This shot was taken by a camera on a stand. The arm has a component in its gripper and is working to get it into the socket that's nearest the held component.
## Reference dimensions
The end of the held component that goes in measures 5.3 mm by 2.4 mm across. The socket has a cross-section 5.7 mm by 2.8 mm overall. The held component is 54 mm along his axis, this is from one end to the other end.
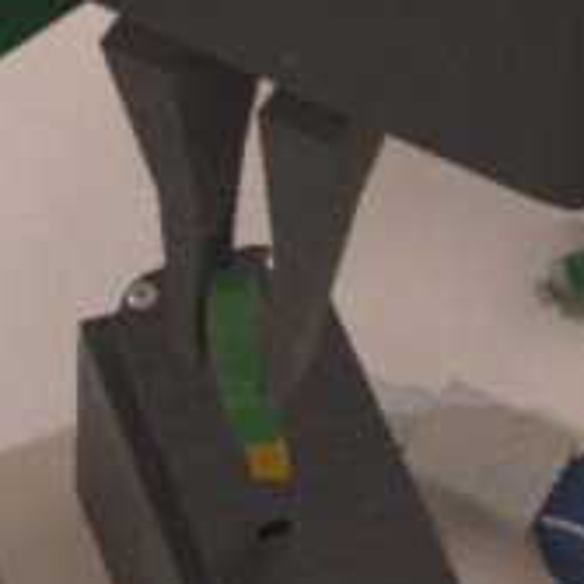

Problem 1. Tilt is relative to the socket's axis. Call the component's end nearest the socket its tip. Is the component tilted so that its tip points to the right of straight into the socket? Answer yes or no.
yes

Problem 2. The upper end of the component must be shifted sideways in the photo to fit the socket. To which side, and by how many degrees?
Right, 10°

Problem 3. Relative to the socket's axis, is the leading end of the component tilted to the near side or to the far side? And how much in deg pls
6° to the far side

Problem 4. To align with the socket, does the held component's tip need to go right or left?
right

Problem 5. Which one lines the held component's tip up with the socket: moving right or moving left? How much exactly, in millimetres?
1.7 mm right

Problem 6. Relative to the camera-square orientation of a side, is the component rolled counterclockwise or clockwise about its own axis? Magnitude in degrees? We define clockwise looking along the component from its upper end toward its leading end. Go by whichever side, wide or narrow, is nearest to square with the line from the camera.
Hard to tell from this view: probably between 26° clockwise and 3° counterclockwise. I'd look again from closer, or from another side.

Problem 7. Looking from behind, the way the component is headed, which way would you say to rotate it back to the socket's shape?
Counterclockwise.

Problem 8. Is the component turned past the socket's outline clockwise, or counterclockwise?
clockwise

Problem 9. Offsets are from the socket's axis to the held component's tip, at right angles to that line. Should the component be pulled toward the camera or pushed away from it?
pulled

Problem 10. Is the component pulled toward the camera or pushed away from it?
pushed

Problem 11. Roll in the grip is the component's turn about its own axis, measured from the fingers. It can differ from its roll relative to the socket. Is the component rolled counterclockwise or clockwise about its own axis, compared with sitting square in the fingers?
counterclockwise
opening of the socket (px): (275, 527)
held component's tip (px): (271, 472)
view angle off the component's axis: 29°
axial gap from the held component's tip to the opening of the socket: 9.4 mm
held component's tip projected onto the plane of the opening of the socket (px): (267, 505)
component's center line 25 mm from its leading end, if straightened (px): (282, 378)
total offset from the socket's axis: 4.3 mm
